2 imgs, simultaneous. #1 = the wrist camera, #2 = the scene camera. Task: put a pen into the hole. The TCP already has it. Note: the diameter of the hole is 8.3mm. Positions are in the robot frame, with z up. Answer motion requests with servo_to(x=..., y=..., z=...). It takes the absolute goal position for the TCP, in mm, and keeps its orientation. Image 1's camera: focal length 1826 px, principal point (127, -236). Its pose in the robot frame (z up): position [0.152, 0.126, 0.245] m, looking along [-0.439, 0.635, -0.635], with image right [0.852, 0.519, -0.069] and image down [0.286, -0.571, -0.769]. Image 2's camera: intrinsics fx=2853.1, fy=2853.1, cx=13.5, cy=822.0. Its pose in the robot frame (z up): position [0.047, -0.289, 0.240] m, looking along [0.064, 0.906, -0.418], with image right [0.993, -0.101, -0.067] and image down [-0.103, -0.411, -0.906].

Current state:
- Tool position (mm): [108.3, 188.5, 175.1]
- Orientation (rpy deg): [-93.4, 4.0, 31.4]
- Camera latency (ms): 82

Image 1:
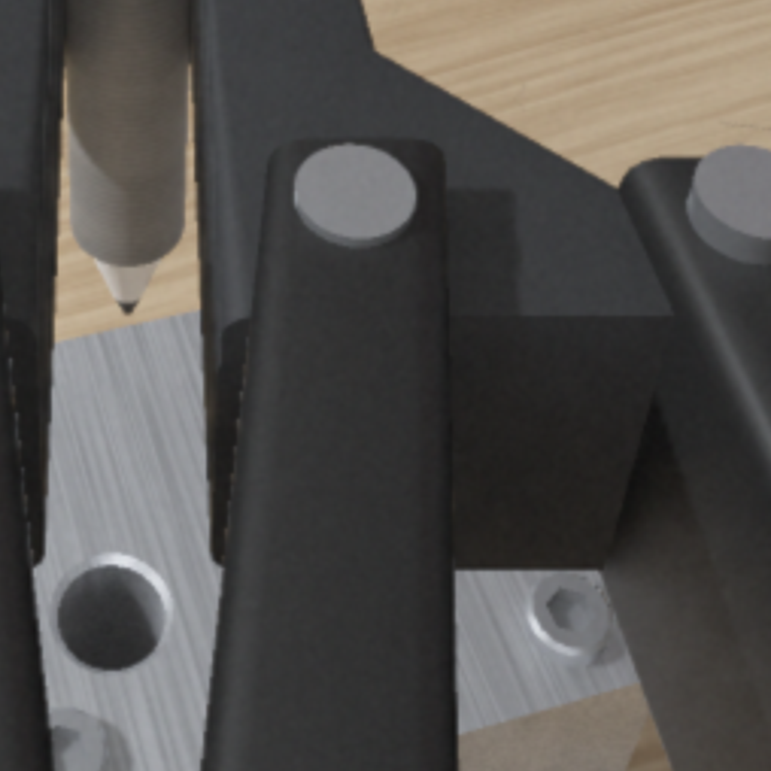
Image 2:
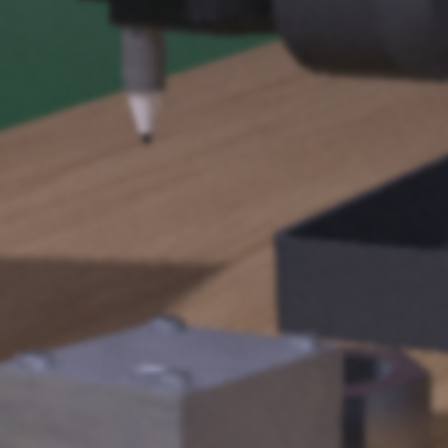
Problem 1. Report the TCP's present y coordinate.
188.5 mm
